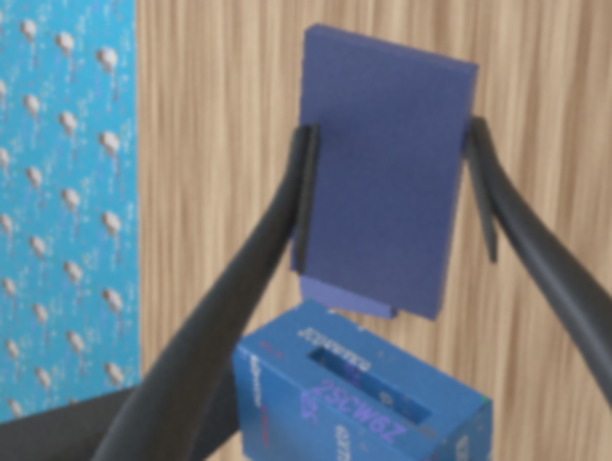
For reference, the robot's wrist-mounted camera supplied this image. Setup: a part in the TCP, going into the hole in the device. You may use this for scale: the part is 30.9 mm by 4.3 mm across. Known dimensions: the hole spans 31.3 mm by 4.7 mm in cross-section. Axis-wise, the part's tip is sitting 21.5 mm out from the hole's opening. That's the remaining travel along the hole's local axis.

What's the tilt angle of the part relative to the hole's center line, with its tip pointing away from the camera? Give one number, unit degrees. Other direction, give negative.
5.9
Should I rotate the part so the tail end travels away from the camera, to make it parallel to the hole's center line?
Yes
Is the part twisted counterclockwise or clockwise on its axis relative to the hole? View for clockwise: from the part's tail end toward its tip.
Counterclockwise
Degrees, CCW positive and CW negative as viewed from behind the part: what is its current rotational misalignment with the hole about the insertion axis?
20.1°
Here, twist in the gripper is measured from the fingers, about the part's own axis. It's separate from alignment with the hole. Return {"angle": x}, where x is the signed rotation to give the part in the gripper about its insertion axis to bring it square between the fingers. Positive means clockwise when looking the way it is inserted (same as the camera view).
{"angle": -24.8}
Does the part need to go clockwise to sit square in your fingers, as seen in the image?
No
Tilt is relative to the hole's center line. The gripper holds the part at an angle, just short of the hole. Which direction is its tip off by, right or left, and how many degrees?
Left, 6.6 degrees
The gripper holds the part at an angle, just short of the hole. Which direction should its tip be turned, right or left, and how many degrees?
Right, 6.6 degrees
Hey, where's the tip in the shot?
(364, 290)
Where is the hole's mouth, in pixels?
(367, 382)
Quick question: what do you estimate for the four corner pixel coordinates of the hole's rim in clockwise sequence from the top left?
(307, 355), (323, 344), (433, 411), (417, 424)
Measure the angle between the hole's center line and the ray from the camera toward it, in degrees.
51.0
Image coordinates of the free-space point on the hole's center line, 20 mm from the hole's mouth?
(364, 297)
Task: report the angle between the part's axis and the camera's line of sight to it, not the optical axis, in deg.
51.0
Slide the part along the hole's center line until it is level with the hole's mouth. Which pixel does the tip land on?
(368, 381)
